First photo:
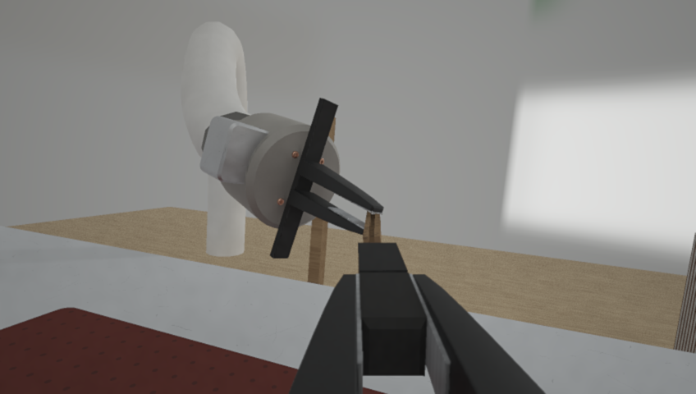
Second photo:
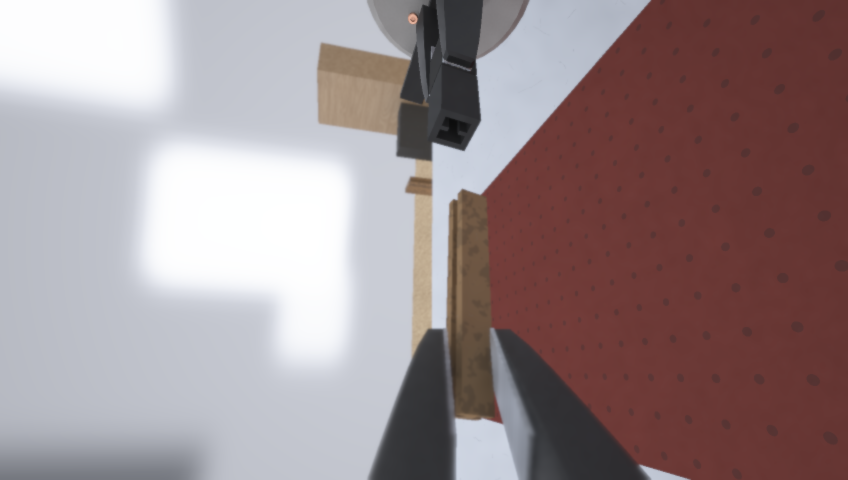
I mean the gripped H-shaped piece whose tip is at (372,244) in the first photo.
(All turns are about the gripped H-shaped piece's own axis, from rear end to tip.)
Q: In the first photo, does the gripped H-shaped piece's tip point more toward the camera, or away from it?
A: Toward
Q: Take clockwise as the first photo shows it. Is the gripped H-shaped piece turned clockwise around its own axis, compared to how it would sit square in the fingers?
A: No
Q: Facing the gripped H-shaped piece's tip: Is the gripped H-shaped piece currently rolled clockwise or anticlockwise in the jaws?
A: Anticlockwise
